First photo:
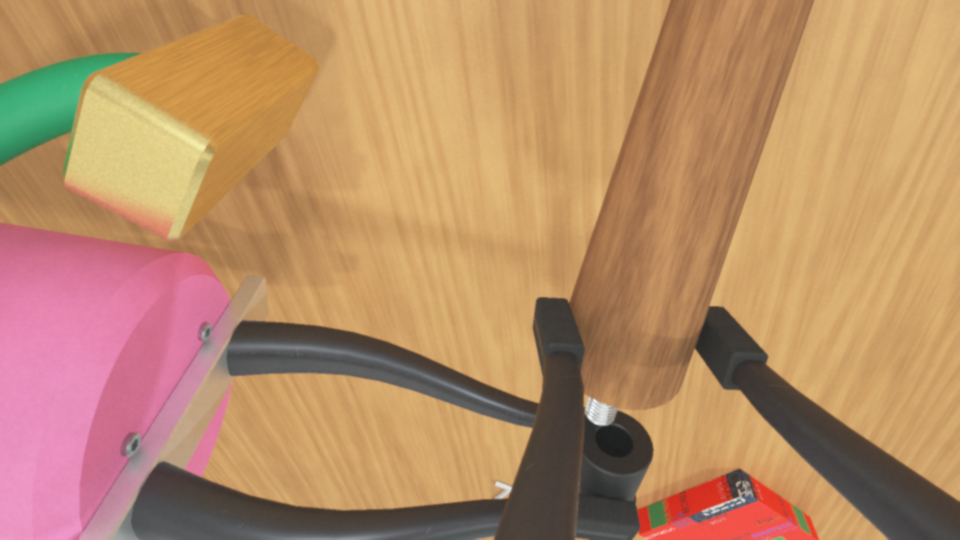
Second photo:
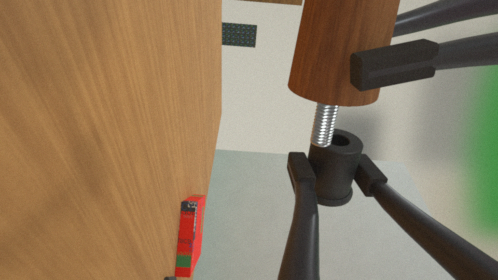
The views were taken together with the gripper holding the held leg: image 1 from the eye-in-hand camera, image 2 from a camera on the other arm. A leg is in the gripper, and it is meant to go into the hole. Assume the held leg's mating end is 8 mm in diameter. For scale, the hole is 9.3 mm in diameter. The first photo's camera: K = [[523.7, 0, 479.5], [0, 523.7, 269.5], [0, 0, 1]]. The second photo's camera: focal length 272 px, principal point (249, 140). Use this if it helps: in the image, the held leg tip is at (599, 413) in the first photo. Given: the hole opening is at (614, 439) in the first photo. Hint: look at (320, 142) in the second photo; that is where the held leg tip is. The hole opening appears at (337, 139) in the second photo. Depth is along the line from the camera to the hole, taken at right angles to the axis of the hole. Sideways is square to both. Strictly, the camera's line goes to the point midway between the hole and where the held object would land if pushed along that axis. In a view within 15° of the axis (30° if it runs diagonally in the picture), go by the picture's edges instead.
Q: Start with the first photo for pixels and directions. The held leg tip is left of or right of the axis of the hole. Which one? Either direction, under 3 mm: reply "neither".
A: Left
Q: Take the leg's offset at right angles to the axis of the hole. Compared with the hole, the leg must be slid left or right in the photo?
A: Right
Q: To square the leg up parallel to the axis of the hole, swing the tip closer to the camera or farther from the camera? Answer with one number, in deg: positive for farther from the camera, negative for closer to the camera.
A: 0
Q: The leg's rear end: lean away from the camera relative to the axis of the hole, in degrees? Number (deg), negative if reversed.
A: 0
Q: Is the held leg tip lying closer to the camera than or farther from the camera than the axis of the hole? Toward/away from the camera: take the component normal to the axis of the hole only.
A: Farther
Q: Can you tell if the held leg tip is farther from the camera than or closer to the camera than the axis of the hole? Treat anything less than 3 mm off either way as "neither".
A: Farther
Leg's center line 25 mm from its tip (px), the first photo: (622, 346)
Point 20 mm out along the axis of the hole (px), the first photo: (634, 387)
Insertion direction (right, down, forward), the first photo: [-0.07, 0.79, 0.61]
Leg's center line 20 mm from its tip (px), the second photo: (330, 92)
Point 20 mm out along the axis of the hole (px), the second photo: (349, 90)
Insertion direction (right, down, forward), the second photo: [-0.05, 0.86, 0.51]
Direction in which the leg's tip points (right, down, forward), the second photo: [-0.05, 0.86, 0.51]
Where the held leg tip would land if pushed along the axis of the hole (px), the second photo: (320, 142)
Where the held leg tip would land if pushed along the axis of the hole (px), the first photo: (599, 413)
